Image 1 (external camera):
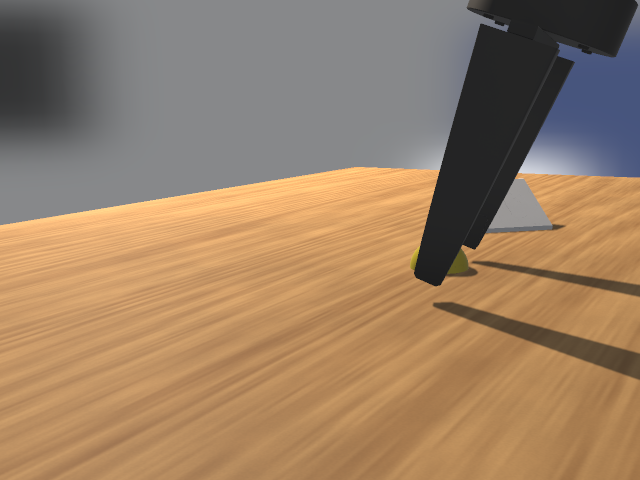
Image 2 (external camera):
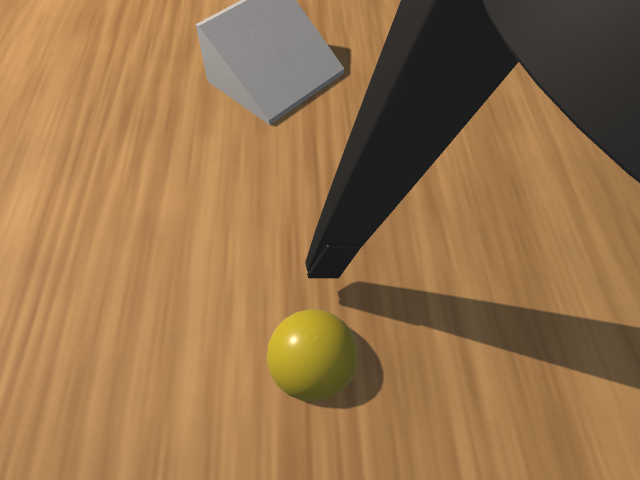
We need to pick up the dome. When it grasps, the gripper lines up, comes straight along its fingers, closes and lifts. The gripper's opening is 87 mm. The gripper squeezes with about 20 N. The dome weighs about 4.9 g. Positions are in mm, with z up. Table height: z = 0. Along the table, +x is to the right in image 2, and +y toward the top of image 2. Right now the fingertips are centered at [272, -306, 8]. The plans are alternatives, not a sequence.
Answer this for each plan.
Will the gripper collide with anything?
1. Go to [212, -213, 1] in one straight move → Yes
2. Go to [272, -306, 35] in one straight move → No
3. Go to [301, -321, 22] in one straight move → No
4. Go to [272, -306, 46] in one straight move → No
